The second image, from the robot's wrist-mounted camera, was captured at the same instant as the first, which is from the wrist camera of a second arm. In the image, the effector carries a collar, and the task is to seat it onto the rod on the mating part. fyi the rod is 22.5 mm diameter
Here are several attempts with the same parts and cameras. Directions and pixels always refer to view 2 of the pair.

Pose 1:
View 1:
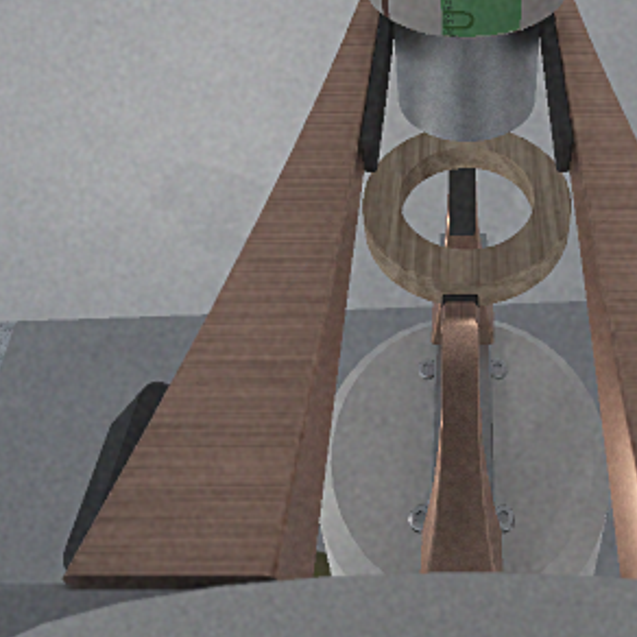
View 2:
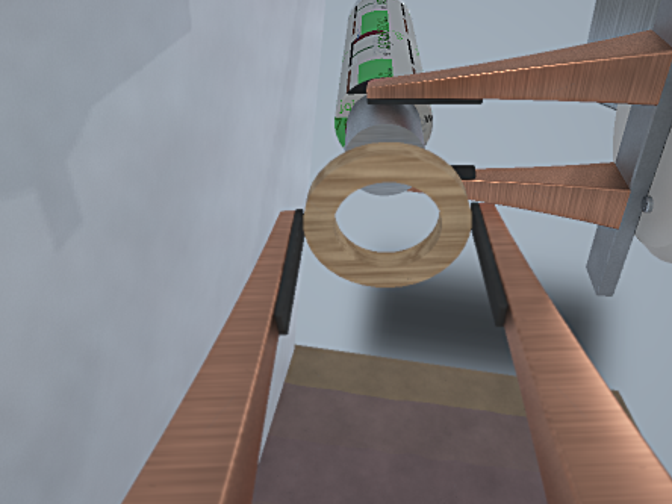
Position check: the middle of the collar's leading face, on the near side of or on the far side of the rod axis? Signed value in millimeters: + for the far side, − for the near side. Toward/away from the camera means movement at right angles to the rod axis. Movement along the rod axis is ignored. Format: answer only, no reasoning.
0.0

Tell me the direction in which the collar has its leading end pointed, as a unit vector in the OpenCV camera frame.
[-0.02, -0.60, 0.80]

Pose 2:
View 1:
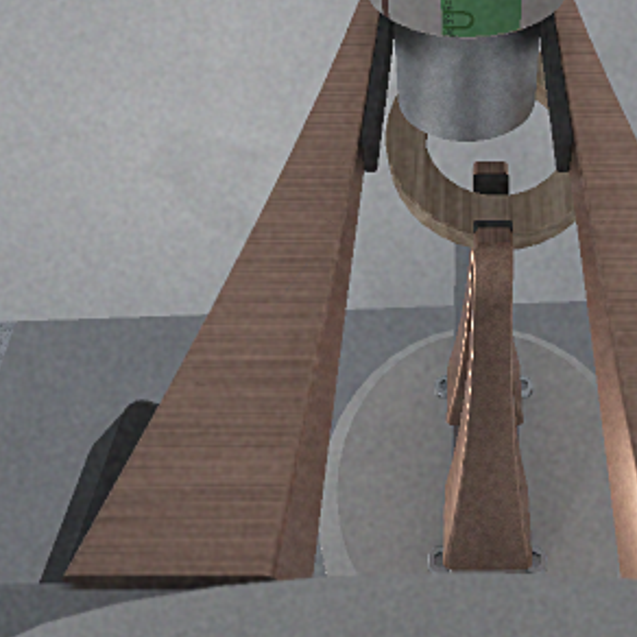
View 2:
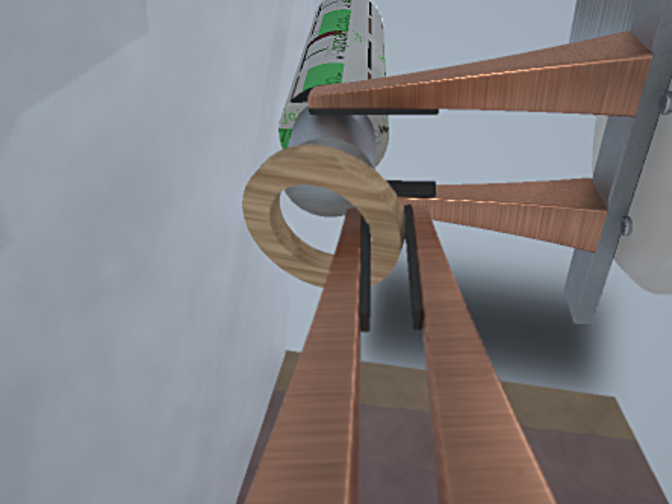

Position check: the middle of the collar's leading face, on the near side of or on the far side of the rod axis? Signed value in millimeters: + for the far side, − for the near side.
4.9

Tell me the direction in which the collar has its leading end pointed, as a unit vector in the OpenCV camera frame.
[0.27, -0.59, 0.76]
